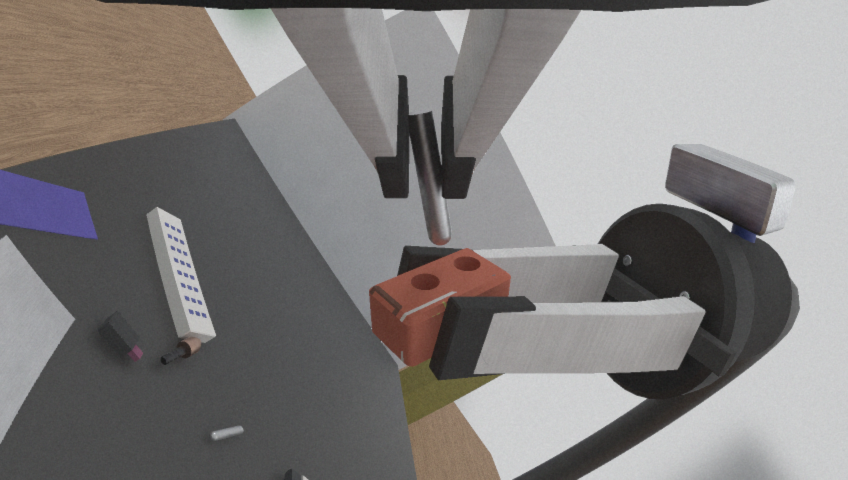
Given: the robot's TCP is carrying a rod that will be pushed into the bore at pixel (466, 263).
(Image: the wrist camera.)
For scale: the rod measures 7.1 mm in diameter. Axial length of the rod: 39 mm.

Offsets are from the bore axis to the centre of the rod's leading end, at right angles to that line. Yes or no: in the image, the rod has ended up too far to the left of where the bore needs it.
Yes
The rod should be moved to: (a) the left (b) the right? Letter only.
b
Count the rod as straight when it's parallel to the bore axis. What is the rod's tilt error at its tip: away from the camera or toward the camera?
The tip is off by 5.8° toward the camera.
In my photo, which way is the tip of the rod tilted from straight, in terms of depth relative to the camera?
Toward the camera
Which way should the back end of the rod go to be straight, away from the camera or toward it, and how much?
Toward the camera, 5.8 degrees.
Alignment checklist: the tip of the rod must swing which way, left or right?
left
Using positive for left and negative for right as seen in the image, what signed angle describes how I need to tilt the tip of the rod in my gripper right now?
10.3°
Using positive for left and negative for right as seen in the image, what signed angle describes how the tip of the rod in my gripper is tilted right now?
-10.3°
